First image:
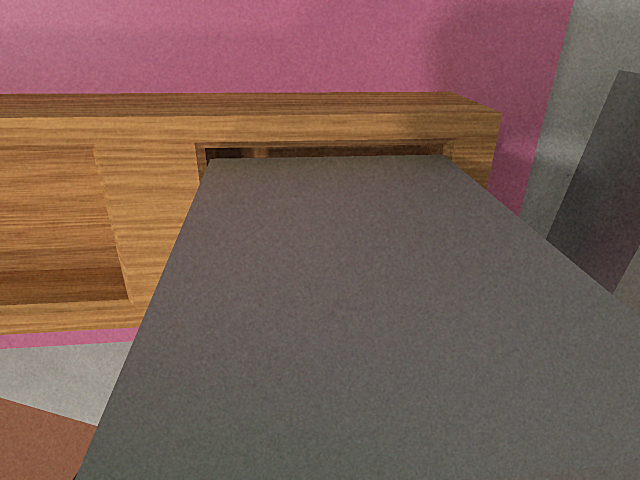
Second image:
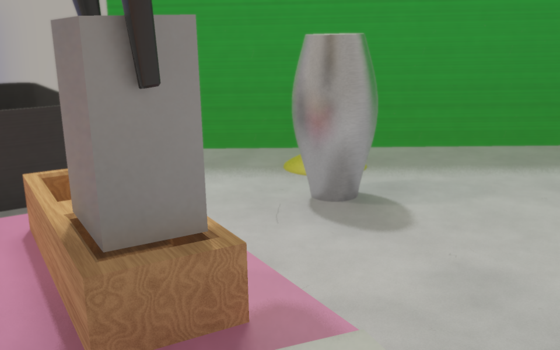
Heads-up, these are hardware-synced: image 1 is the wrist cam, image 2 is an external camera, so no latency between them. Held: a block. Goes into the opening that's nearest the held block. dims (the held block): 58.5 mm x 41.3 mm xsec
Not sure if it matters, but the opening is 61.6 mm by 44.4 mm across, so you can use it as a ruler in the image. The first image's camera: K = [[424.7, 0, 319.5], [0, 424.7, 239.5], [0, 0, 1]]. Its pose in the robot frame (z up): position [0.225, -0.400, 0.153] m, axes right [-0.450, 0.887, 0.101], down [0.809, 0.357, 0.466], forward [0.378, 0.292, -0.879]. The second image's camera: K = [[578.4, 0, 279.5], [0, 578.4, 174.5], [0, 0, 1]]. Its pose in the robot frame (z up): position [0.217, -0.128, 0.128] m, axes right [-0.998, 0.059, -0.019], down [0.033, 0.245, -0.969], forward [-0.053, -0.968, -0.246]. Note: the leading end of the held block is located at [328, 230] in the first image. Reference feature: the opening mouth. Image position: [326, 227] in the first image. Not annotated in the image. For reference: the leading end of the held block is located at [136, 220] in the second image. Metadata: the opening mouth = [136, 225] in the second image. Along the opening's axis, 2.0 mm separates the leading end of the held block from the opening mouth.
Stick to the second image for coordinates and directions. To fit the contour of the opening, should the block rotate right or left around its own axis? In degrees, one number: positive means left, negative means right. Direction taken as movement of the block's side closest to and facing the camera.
0.0

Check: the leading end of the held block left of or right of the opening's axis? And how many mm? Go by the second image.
0.0 mm

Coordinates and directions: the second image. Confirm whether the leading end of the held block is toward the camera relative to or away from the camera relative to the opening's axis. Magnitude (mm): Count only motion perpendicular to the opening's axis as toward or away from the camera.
Toward, 0.1 mm

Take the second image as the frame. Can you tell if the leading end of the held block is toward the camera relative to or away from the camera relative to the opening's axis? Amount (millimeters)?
Toward, 0.1 mm
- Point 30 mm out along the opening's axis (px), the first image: [342, 288]
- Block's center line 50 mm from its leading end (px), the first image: [362, 363]
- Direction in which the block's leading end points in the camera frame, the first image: [-0.10, -0.47, 0.88]
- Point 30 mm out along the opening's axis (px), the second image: [130, 156]
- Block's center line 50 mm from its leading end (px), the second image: [125, 103]
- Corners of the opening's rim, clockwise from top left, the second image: [68, 214], [163, 199], [213, 236], [100, 259]
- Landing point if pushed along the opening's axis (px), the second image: [136, 225]
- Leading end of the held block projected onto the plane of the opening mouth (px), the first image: [327, 227]

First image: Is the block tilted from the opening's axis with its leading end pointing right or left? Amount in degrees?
Right, 0.2°
